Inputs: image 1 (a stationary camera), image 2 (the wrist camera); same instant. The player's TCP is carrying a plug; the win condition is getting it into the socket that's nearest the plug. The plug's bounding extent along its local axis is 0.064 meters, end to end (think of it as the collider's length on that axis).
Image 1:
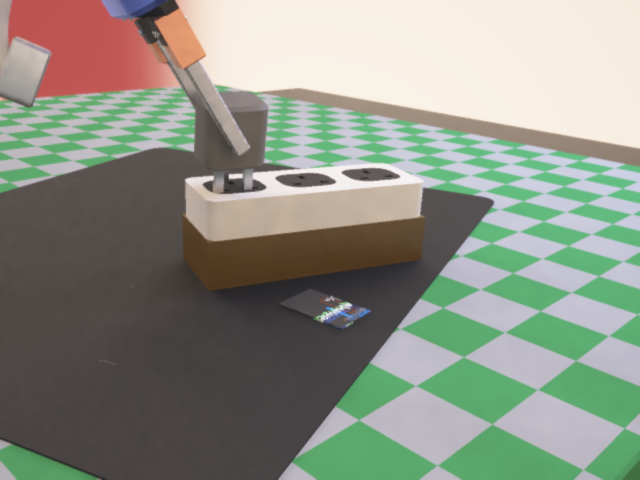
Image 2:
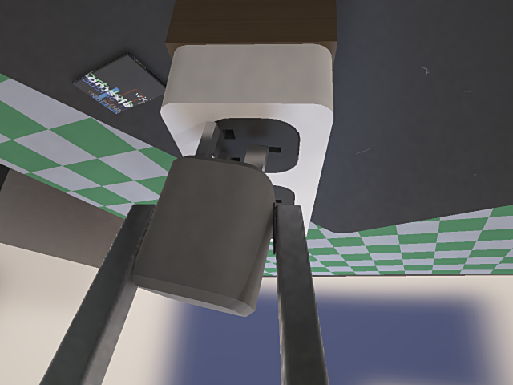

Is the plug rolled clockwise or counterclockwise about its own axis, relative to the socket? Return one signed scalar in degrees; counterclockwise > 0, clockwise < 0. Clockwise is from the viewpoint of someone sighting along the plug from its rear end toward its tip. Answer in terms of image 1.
3
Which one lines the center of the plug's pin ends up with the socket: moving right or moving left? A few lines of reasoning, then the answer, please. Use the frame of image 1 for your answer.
Tip at (227, 185), socket at (234, 185)
Gap along the axis ≈ 2.0 mm
Pushed straight in, it lands at (227, 188)
Its miss has a component of 6.8 px left
Scale that way ≈ 1.38 px/mm
Offset = 6.8 / 1.38 = 4.9 mm
Final answer: right
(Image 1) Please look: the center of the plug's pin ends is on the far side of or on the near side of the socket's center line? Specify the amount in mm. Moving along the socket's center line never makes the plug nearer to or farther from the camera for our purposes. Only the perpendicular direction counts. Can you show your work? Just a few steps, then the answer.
Image 1: tip at (227, 185), socket at (234, 185)
Image 2: tip at (241, 144), socket at (254, 149)
Let g be the gap along the axis, d the offset away from image 1's camera, and s the offset to the right in image 1
s ≈ -4.9 mm
In image 1 it looks 0.1 mm out along the axis: 0.96 g + 0.27 d = 0.1
In image 2 it looks -5.3 mm across the axis (right is positive): 0.98 d - 0.21 s = -5.3
Solving: g = 1.9 mm, d = -6.5 mm
Final answer: 6.5 mm to the near side
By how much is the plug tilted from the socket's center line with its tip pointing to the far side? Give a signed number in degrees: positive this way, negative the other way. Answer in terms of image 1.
9
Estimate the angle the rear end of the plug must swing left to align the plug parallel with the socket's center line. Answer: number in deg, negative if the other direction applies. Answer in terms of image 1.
3
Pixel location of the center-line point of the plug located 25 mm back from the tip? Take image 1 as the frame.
(229, 153)
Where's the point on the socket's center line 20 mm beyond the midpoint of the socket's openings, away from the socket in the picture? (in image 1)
(234, 158)
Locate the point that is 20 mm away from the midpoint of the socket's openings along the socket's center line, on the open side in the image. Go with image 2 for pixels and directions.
(250, 191)
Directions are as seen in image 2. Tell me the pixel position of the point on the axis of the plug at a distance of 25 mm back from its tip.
(225, 198)
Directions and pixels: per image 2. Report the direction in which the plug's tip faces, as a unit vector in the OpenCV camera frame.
[0.23, -0.89, 0.38]
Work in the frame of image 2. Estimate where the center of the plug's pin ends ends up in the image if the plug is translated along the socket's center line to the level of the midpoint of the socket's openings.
(242, 140)
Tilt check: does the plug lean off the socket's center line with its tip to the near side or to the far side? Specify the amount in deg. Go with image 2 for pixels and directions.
1° to the near side
